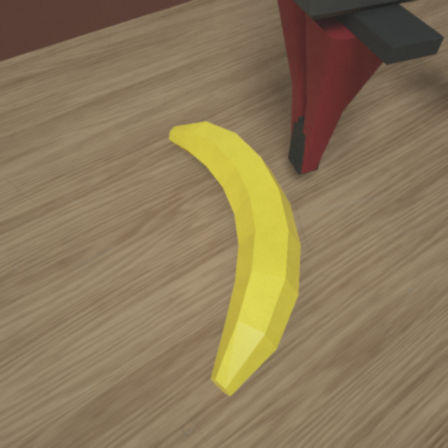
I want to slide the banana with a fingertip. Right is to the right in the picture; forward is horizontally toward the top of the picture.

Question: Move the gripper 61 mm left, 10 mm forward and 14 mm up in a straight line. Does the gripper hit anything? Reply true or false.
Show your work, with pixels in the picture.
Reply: Path of the gripper's tip: (302, 164) to (192, 134)
Height above the table: 14 mm to 28 mm
After 18 mm, a finger hits the banana at (266, 164).
Answer: true
